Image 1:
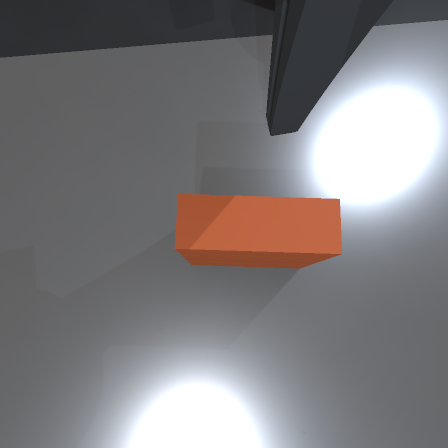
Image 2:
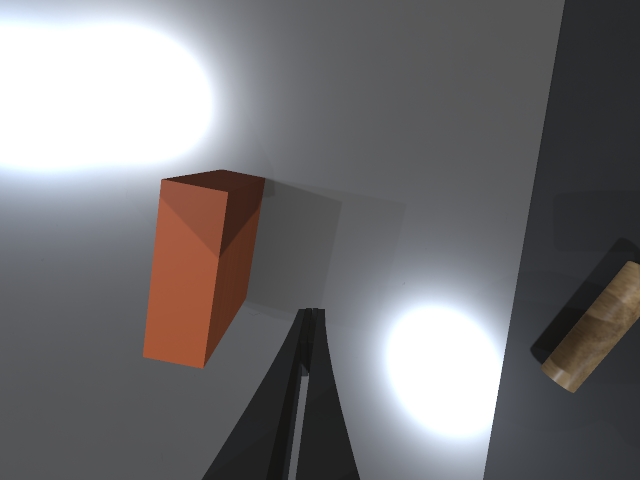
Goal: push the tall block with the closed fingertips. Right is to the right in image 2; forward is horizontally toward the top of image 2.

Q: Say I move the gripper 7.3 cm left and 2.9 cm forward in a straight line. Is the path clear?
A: No.
